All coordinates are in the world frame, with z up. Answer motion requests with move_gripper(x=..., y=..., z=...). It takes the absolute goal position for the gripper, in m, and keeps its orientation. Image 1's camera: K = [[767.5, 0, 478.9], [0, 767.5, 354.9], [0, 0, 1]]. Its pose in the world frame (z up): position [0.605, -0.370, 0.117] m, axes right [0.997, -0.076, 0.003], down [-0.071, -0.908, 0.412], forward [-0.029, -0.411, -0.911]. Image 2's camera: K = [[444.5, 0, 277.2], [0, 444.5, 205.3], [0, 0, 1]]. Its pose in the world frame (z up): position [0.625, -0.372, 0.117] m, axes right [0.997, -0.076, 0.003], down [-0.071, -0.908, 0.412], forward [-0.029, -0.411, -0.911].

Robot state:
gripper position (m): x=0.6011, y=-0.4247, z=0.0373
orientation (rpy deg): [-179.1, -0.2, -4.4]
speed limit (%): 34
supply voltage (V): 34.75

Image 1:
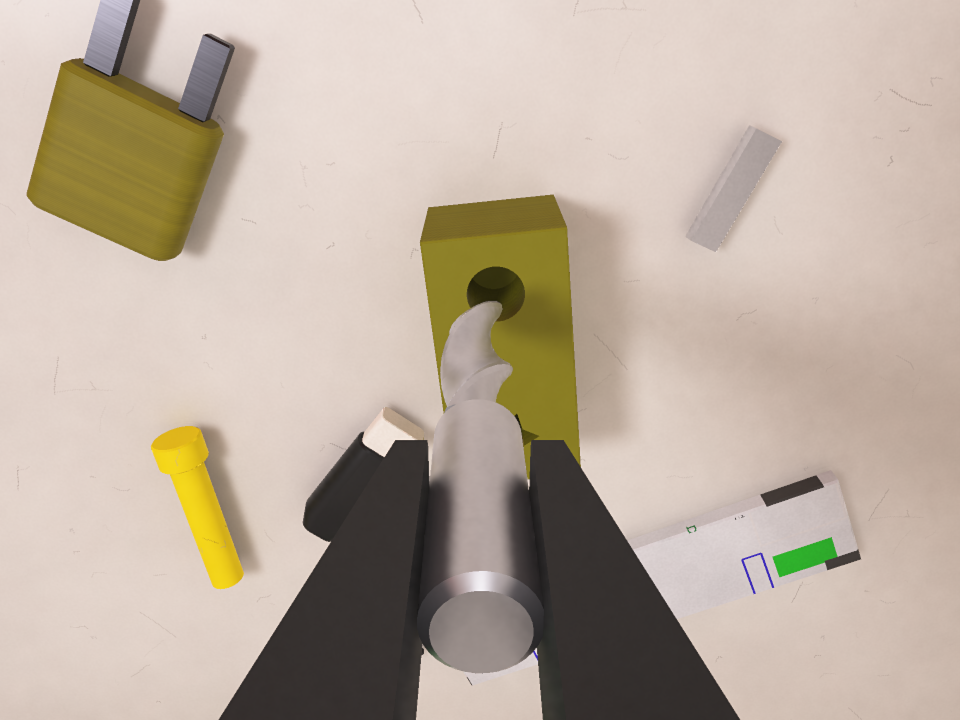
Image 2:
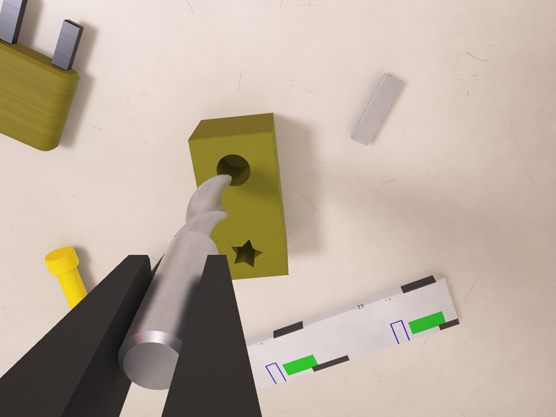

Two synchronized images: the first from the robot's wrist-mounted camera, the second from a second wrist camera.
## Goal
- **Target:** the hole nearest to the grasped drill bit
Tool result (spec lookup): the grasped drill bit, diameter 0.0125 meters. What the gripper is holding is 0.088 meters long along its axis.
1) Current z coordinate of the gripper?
0.0373 m
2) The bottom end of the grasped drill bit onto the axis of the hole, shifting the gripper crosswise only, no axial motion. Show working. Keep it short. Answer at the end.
Now at x=0.6011, y=-0.4247, z=0.0373
Move by x=0.0044, y=-0.0006, z=0.0000
x: 0.6011 + 0.0044 = 0.6055
y: -0.4247 - 0.0006 = -0.4253
z: 0.0373 + 0.0000 = 0.0373
=> move_gripper(x=0.6055, y=-0.4253, z=0.0373)
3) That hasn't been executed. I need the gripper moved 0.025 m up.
move_gripper(x=0.6011, y=-0.4247, z=0.0623)
